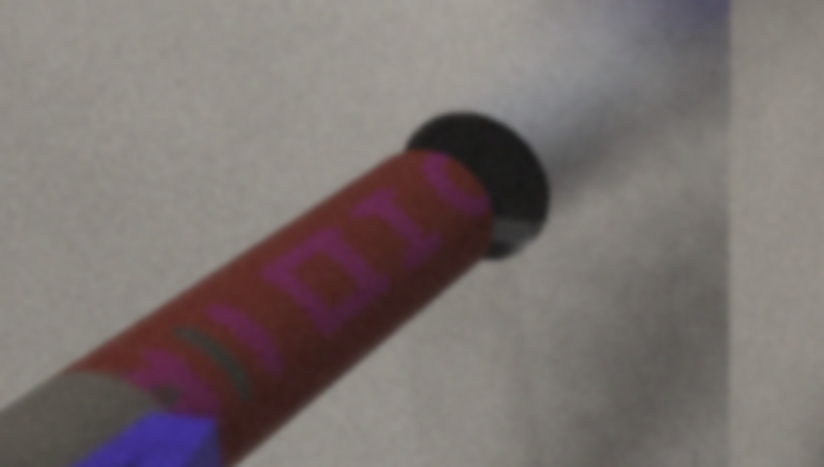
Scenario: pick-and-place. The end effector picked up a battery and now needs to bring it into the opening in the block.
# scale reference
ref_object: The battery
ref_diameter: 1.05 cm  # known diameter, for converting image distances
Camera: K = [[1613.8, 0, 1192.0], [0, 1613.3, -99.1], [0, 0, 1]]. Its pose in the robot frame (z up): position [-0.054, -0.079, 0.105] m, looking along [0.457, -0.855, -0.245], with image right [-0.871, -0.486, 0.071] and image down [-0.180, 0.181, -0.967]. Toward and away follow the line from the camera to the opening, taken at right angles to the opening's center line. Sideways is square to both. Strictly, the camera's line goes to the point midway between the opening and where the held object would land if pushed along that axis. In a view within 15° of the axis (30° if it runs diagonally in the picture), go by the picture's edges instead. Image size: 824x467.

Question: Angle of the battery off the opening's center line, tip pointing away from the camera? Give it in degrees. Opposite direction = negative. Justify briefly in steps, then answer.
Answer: If it were straight, the battery would be seen about 40° from end-on
It's seen about 39° from end-on
Its back end leans 40 - 39 = 1° nearer to the camera, so its tip points further from the camera
So: 1

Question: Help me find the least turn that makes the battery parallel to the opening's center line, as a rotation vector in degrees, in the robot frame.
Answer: [0, 0, -2]

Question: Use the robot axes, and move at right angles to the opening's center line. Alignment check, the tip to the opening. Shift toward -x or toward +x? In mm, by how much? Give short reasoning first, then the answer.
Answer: Move toward the bottom of the picture ≈ 0.3 mm, along [-0.60, -0.24, -0.77]
Move further from the camera ≈ -2.9 mm, along [0.71, 0.28, -0.64]
x: 0.3 × -0.6 + -2.9 × 0.71 = -2.2 mm
So: -x, 2.2 mm

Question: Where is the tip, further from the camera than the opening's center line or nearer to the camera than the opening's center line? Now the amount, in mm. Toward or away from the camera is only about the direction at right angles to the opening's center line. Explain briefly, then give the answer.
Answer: Tip at (430, 213), opening at (474, 187)
Gap along the axis ≈ 1.9 mm
Pushed straight in, it lands at (445, 202)
Its miss has a component of 32.5 px further from the camera
Scale that way ≈ 11.11 px/mm
Offset = 32.5 / 11.11 = 2.9 mm
So: Further, 2.9 mm

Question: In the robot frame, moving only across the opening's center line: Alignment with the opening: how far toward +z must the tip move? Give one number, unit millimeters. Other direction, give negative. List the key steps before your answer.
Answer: Move toward the bottom of the picture ≈ 0.3 mm, along [-0.60, -0.24, -0.77]
Move further from the camera ≈ -2.9 mm, along [0.71, 0.28, -0.64]
z: 0.3 × -0.77 + -2.9 × -0.64 = 1.6 mm
So: 1.6

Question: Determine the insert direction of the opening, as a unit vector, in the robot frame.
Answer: [0.37, -0.93, 0.00]

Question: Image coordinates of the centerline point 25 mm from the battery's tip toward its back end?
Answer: (200, 383)

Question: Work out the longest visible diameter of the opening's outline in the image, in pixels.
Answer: 163 px

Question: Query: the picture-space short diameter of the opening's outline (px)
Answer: 137 px

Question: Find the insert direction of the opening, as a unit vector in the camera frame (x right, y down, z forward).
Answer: [0.13, -0.23, 0.96]

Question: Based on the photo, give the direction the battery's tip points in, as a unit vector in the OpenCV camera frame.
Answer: [0.11, -0.23, 0.97]

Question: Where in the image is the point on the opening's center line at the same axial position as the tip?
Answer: (460, 197)

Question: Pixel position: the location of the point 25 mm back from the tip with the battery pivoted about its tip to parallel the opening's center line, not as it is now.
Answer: (189, 385)

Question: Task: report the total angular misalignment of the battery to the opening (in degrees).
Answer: 2 degrees
